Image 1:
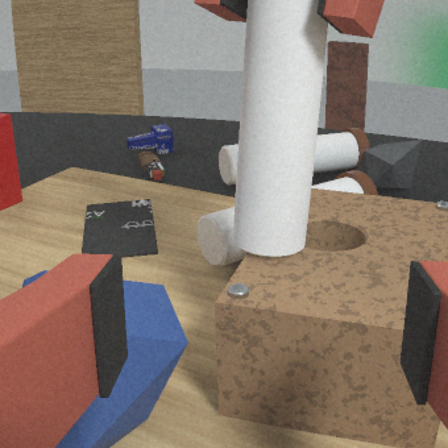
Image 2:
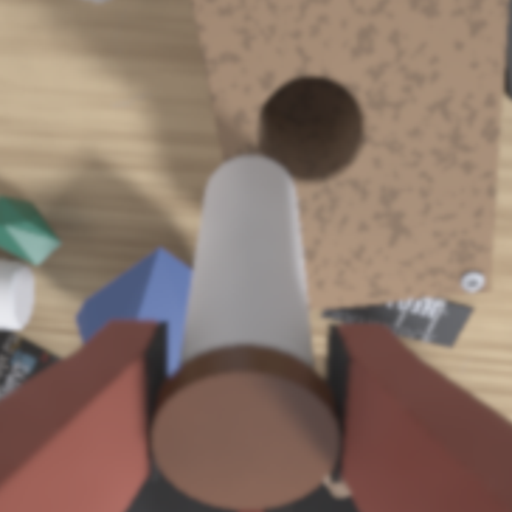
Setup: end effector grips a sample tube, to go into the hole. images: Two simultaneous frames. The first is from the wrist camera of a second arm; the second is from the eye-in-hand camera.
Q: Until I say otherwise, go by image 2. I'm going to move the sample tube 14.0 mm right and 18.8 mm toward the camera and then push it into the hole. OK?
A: No. Tilt the sample tube's tail end 3.0° left and 2.8° away from the camera, pivoting on its tip. Then make that move, and push it straight in.
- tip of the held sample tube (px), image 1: (268, 243)
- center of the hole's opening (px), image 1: (328, 233)
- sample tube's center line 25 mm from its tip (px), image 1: (274, 172)
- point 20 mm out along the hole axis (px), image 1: (331, 179)
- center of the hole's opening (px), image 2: (309, 131)
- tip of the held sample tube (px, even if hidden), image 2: (250, 198)
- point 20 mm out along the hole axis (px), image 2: (309, 164)
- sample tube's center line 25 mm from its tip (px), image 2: (249, 241)
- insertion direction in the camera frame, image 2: [0.09, -0.63, 0.77]
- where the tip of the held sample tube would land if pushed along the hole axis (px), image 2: (250, 197)
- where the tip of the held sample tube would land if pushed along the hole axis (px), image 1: (268, 245)
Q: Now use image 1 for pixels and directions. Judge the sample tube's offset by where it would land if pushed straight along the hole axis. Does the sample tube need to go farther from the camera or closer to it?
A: Farther from the camera, by 11.7 mm.
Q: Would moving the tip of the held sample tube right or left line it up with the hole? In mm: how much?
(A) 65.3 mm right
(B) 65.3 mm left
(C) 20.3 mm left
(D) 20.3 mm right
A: D
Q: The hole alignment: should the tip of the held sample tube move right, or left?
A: right
